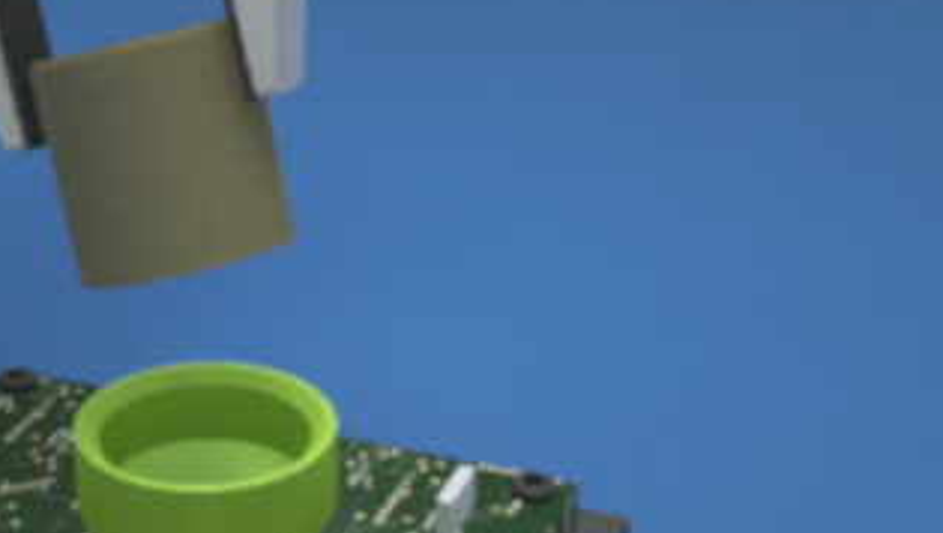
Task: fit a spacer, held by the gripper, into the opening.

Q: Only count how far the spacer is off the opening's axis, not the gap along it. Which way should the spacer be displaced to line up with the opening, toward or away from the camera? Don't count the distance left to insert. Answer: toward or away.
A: toward
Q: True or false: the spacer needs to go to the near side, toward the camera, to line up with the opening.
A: True
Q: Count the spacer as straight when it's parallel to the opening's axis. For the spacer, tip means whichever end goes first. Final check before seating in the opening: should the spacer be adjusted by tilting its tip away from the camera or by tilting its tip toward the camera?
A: It should be adjusted by tilting its tip 18° away from the camera.
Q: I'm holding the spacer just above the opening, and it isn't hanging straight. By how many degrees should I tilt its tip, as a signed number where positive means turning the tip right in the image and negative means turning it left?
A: -11°
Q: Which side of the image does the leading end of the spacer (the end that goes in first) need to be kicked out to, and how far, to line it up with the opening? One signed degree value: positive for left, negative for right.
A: 11°
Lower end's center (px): (188, 260)
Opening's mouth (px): (204, 423)
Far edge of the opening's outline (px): (202, 372)
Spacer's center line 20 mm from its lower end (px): (156, 122)
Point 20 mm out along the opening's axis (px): (200, 300)
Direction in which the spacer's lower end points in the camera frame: [0.23, 0.95, 0.20]
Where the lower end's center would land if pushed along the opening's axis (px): (193, 412)
